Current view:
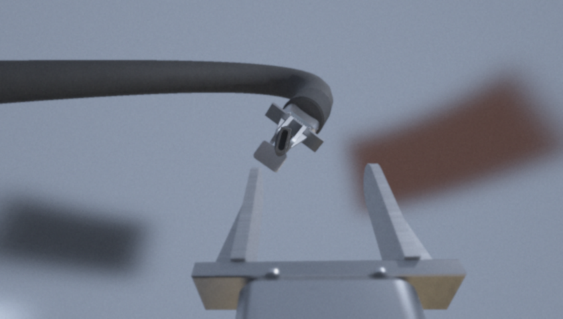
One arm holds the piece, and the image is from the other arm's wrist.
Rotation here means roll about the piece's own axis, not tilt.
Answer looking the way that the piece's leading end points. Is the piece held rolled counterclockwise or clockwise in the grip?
Clockwise

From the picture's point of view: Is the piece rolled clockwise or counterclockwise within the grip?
Counterclockwise
